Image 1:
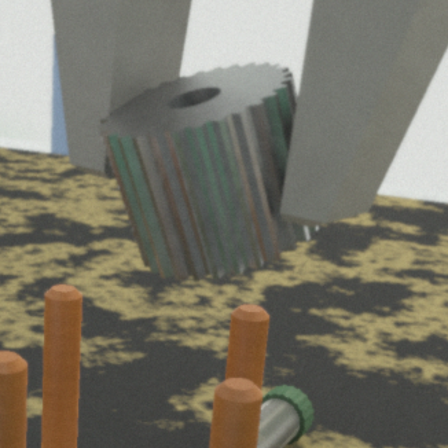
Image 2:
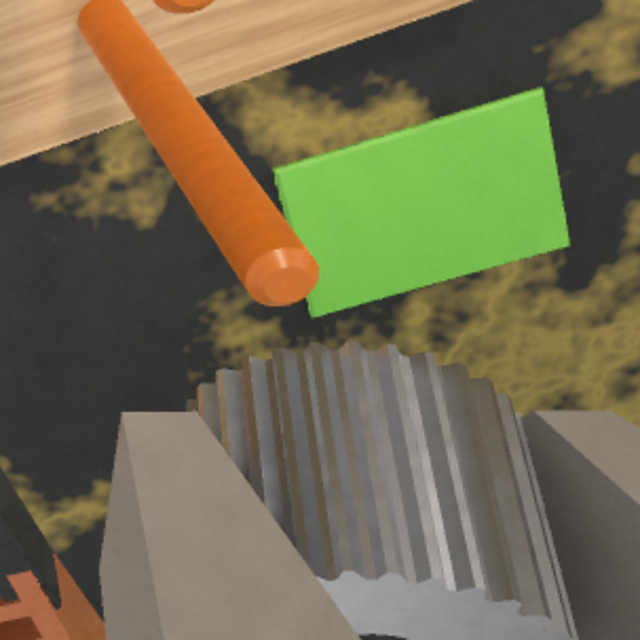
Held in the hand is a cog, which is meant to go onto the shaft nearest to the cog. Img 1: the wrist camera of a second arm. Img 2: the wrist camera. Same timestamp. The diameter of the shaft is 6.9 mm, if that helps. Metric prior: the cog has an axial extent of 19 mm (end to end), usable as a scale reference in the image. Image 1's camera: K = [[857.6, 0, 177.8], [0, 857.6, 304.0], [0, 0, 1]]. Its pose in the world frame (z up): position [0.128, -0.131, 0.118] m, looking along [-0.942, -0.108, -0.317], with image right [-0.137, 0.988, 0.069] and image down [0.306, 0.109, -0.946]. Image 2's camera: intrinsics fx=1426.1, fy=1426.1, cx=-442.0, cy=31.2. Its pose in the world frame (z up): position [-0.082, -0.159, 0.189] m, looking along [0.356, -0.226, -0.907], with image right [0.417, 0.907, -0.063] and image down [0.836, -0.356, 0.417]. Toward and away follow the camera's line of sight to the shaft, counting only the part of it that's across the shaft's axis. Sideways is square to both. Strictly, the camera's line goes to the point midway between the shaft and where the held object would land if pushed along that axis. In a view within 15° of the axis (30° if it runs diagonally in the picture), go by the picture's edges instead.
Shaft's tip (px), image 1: (239, 383)
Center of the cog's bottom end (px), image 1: (230, 233)
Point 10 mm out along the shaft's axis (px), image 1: (246, 317)
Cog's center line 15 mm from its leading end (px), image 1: (202, 129)
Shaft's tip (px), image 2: (287, 285)
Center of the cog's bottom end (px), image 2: (345, 431)
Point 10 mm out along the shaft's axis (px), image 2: (331, 349)
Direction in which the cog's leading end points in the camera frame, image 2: [0.24, -0.68, 0.69]
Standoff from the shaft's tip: 21 mm
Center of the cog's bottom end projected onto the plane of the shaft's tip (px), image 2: (249, 284)
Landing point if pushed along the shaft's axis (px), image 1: (217, 377)

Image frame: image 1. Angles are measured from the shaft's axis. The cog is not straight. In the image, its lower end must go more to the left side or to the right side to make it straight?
left

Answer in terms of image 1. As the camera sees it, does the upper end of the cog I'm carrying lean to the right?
No

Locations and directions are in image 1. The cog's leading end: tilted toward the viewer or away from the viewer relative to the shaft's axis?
Away

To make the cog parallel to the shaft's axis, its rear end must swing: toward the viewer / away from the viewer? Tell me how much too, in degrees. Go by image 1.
Away, 12°

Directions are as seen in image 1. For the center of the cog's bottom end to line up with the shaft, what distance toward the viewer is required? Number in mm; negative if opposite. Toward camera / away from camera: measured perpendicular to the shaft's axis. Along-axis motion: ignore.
2

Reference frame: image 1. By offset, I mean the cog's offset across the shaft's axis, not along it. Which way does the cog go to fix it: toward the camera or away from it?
Toward the camera, 2 mm.
